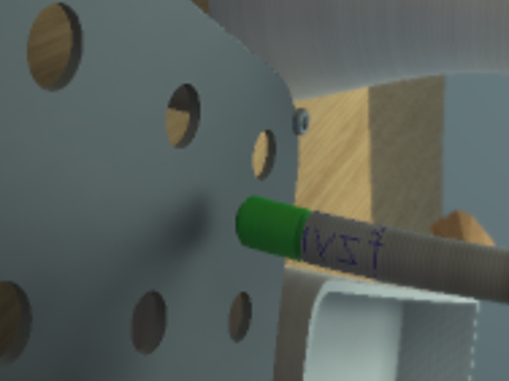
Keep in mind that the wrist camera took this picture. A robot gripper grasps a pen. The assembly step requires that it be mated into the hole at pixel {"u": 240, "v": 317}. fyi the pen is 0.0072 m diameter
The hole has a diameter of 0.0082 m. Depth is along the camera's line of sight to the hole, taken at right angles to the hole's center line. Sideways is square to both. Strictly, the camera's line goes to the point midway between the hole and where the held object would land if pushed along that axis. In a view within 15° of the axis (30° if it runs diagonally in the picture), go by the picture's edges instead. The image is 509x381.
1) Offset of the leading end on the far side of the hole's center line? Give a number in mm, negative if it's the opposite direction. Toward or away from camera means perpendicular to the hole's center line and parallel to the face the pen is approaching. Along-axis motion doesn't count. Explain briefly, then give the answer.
Leading end at (243, 219), hole at (240, 317)
Gap along the axis ≈ 5.1 mm
Pushed straight in, it lands at (212, 211)
Its miss has a component of 46.7 px to the near side
Scale that way ≈ 3.1 px/mm
Offset = 46.7 / 3.1 = 15.1 mm
So: -15.1

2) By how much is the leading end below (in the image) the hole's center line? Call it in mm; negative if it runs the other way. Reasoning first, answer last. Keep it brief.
Leading end at (243, 219), hole at (240, 317)
Gap along the axis ≈ 5.1 mm
Pushed straight in, it lands at (212, 211)
Its miss has a component of 94.8 px toward the top of the picture
Scale that way ≈ 6.73 px/mm
Offset = 94.8 / 6.73 = 14.1 mm
So: -14.1

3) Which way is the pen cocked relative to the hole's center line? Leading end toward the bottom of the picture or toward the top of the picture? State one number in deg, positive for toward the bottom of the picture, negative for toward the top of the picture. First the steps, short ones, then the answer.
Leading end at (243, 219)
30 mm back along its center line: (458, 268)
If it were straight, that would be at (458, 261)
The difference has a component of 6.2 px toward the bottom of the picture
At about 7.74 px/mm, that's 6.2 / 7.74 = 0.8 mm
Its back end leans asin(0.8 / 30) = 2° that way, so its leading end points toward the top of the picture
So: -2
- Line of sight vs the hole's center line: 65°
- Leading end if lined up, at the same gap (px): (269, 325)
